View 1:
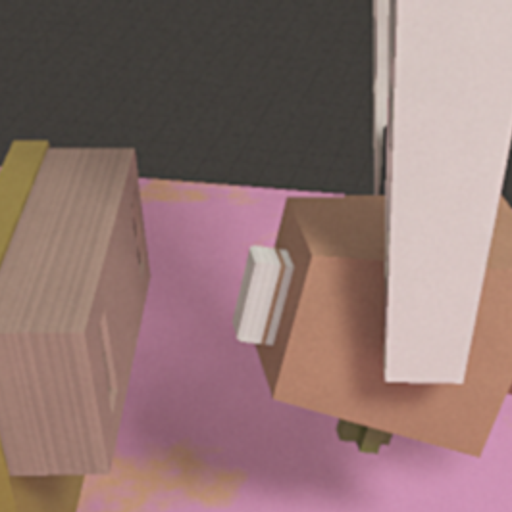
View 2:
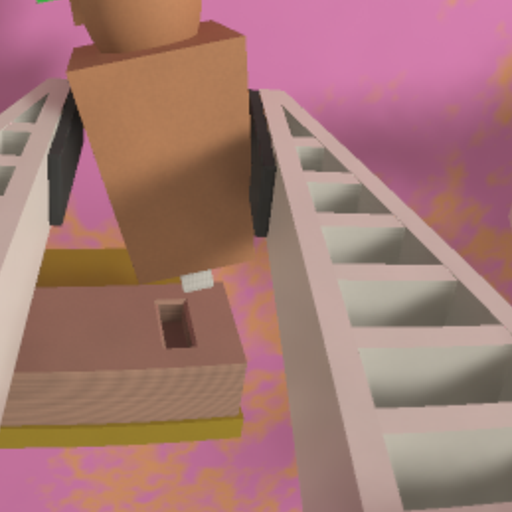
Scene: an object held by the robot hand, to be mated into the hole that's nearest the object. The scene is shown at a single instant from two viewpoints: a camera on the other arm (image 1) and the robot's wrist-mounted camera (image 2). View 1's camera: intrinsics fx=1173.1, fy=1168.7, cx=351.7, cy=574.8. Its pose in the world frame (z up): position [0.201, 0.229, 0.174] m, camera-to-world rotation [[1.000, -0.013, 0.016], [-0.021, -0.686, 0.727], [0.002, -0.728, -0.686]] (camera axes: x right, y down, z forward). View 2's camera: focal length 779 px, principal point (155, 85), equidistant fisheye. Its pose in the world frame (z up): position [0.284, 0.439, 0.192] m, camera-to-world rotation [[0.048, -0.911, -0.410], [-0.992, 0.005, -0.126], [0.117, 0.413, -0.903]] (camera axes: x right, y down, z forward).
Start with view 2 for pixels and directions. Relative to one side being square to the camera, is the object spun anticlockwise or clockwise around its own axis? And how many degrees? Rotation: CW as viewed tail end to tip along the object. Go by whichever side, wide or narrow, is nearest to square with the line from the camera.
Anticlockwise, 3°

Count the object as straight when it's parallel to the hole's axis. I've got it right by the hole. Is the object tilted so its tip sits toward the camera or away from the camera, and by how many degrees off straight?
Tip toward the camera, 14°

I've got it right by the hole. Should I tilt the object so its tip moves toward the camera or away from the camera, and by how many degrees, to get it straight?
Tip away from the camera, 14°

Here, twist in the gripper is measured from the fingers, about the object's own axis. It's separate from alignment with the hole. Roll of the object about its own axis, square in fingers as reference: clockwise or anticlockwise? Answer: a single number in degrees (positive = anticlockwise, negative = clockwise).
+6

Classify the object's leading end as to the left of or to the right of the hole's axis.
Right

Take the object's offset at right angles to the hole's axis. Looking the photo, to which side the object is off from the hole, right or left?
Right

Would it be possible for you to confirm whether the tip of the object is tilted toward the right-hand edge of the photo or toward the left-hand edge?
It is tilted toward the right-hand edge.

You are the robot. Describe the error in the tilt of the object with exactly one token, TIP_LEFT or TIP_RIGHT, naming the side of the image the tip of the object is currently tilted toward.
TIP_RIGHT

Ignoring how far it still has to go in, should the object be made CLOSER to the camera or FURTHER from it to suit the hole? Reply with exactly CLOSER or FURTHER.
FURTHER

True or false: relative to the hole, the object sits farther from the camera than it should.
False
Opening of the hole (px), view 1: (108, 362)
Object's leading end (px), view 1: (243, 293)
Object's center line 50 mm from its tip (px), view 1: (498, 328)
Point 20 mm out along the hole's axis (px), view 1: (217, 361)
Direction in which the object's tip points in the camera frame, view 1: [-0.93, -0.05, -0.35]
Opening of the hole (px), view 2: (175, 322)
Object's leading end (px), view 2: (194, 275)
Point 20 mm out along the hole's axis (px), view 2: (180, 256)
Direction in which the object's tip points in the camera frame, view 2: [0.19, 0.97, 0.16]
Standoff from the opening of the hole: 25.6 mm
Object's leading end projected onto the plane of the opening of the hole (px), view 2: (185, 364)
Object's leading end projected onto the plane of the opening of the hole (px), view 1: (96, 294)

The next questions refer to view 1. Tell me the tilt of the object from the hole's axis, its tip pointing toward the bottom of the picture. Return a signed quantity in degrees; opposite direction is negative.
-7

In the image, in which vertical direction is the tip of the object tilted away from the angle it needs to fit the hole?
Up
